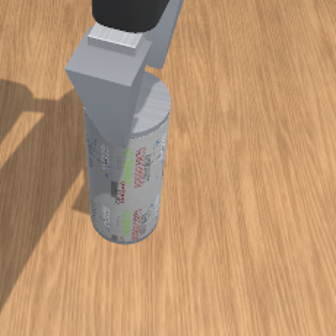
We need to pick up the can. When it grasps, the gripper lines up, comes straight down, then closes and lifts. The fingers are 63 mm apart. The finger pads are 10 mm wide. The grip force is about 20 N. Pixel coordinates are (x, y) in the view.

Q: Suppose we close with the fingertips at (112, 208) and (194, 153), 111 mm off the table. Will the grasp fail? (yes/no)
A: yes
